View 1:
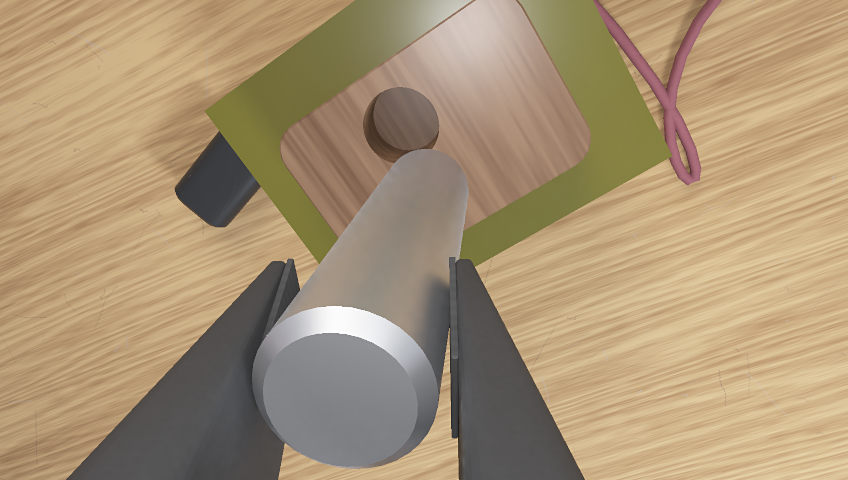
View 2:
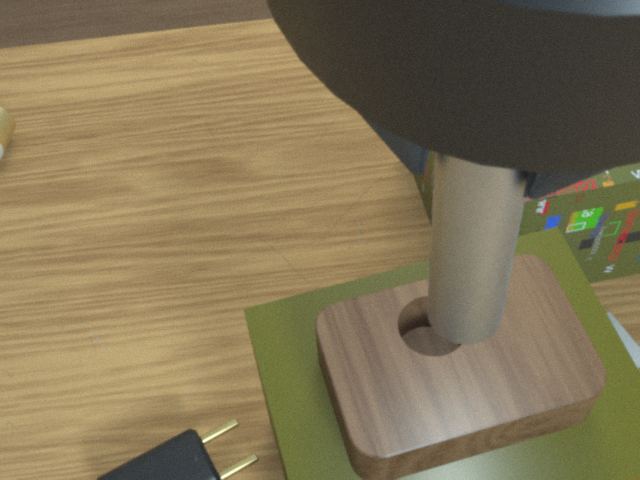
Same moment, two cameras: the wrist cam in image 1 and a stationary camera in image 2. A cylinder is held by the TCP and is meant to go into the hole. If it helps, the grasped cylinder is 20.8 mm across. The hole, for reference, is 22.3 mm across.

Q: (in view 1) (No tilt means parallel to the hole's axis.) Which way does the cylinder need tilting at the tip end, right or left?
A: Left
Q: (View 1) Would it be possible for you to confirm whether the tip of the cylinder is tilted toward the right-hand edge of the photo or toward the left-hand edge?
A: It is tilted toward the right-hand edge.
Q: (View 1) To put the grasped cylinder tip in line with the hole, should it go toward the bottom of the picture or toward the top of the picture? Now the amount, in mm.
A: 10.8 mm up
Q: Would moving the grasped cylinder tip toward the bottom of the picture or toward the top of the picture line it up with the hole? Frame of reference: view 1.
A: Up
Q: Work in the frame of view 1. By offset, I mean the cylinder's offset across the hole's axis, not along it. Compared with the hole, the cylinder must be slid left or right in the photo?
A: Left
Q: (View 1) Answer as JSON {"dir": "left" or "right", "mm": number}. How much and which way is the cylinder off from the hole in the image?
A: {"dir": "right", "mm": 9.5}
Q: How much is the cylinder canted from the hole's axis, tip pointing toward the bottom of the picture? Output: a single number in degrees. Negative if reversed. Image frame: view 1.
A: 1
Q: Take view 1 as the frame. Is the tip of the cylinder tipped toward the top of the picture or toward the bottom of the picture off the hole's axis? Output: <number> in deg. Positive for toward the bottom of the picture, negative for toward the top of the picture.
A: 1
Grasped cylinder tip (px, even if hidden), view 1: [427, 188]
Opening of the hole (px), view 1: [401, 126]
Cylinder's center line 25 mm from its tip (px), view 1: [415, 217]
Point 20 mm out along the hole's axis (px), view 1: [393, 139]
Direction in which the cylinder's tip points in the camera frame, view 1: [0.10, -0.35, 0.93]
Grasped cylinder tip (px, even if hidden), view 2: [464, 315]
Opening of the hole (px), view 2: [432, 325]
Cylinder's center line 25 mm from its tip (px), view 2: [470, 265]
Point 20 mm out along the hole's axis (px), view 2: [437, 292]
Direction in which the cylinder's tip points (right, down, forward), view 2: [0.08, 0.59, 0.80]
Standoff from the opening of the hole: 28.6 mm
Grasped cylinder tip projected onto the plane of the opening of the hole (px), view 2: [454, 361]
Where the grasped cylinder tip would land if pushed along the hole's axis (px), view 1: [433, 163]
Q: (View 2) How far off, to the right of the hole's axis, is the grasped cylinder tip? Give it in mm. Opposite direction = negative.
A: 8.7
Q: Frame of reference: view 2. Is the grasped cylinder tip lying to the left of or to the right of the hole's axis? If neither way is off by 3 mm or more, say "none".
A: Right
